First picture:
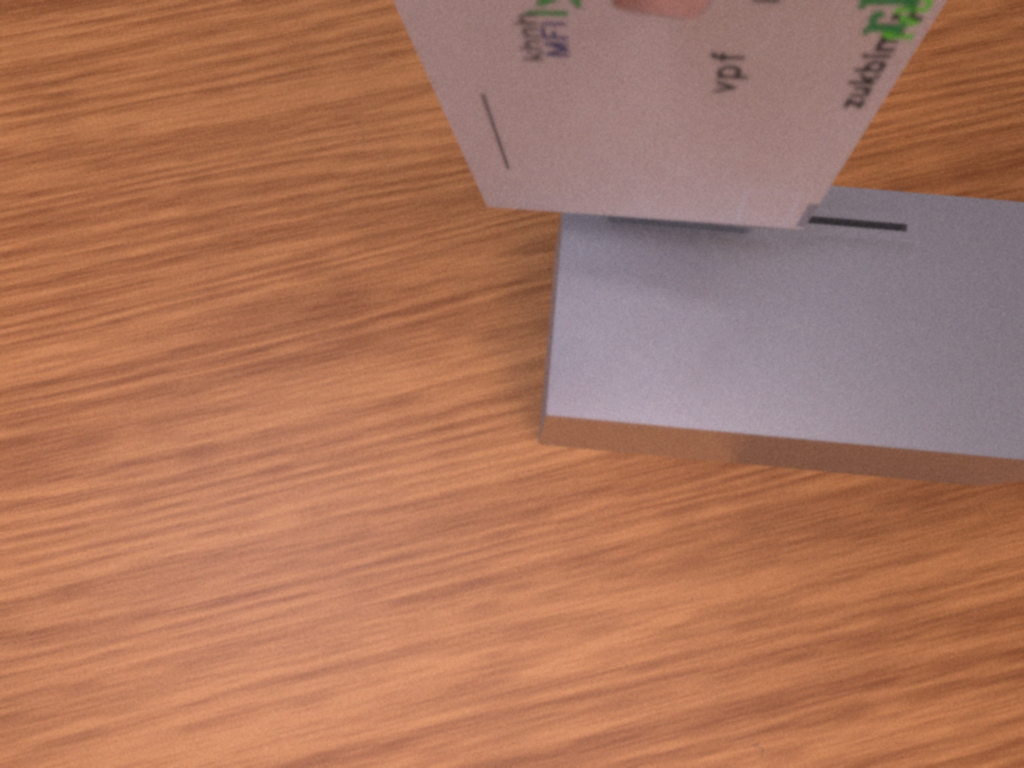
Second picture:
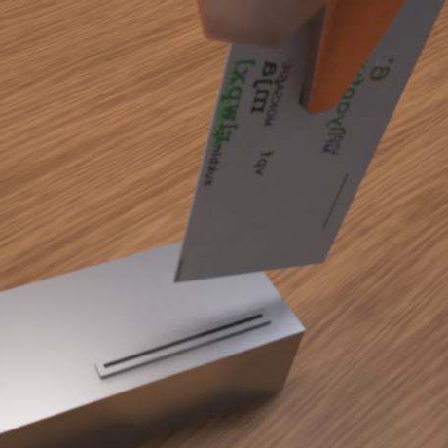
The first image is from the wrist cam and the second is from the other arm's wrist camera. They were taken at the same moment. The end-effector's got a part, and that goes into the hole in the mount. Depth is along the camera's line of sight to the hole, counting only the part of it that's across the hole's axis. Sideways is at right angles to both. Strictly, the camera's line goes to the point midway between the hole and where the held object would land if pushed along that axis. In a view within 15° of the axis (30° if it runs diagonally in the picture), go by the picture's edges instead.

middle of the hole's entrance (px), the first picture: x=763, y=215
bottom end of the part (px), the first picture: x=638, y=215
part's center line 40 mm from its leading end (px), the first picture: x=645, y=71
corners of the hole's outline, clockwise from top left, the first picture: x=626, y=199, x=902, y=223, x=903, y=231, x=625, y=207
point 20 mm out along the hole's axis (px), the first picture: x=807, y=158
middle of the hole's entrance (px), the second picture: x=185, y=340
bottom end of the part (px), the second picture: x=251, y=272
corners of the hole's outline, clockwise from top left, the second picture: x=105, y=363, x=259, y=314, x=261, y=317, x=107, y=367
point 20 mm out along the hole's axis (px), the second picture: x=190, y=299
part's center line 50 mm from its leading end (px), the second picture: x=302, y=129
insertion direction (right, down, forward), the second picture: [0.00, 0.64, 0.76]
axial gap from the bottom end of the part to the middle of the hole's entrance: 12.3 mm
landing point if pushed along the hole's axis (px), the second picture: x=245, y=297
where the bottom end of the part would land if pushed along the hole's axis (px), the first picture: x=627, y=245

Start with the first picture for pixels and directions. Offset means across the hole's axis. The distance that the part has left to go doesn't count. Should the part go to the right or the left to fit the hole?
It should go to the right.

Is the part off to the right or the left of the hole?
It's off to the left.

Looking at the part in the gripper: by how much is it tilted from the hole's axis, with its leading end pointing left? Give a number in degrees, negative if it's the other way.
-6.7

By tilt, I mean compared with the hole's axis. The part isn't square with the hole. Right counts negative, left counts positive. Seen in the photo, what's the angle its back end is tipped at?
6.7°

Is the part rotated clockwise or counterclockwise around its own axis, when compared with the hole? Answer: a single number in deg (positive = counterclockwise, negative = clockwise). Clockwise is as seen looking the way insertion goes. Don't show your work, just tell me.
-3.3

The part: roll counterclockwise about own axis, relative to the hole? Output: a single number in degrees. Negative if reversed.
-3.3

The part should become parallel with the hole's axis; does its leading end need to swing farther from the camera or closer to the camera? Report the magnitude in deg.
closer, 7.0°

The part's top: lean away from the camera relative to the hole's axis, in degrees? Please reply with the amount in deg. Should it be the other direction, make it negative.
-7.0

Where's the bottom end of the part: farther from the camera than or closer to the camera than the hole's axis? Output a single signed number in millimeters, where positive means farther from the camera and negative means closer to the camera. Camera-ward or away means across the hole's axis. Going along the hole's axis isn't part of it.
-19.2

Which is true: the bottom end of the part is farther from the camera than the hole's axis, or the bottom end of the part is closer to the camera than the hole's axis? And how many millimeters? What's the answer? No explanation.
closer, 19.2 mm
